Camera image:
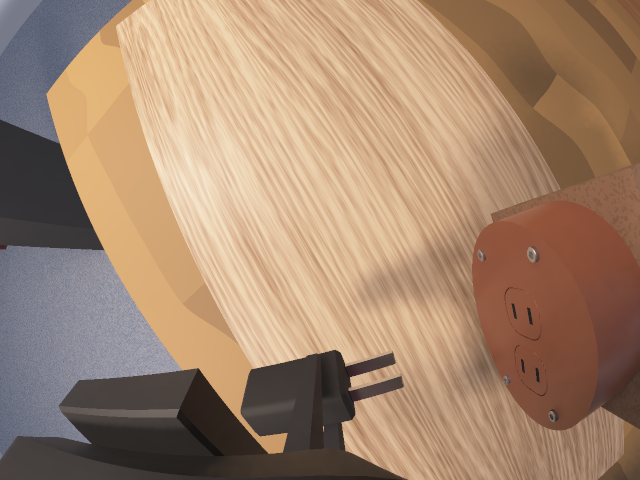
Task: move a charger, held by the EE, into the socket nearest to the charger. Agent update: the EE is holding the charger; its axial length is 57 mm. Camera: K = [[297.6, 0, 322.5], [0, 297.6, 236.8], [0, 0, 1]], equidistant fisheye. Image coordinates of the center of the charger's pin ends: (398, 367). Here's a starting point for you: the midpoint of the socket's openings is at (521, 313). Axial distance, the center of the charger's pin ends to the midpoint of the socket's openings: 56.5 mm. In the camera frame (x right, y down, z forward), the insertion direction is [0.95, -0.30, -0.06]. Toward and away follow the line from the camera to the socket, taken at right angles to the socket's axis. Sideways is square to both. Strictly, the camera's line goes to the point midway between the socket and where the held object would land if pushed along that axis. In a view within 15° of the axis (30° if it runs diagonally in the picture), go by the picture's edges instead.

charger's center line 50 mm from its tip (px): (268, 400)
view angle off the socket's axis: 62°
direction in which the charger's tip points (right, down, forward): [0.95, -0.30, -0.06]
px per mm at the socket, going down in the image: 2.3
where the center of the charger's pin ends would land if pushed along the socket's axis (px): (530, 313)
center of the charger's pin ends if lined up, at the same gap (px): (396, 364)
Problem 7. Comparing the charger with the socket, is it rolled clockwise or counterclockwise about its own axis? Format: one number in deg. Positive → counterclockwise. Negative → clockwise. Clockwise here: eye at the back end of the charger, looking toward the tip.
-23
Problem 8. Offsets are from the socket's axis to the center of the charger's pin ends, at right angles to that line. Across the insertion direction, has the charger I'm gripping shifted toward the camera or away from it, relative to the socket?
It has shifted toward the camera.
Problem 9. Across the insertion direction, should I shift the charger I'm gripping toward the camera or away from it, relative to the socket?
I should shift it away from the camera.
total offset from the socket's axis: 7.2 mm
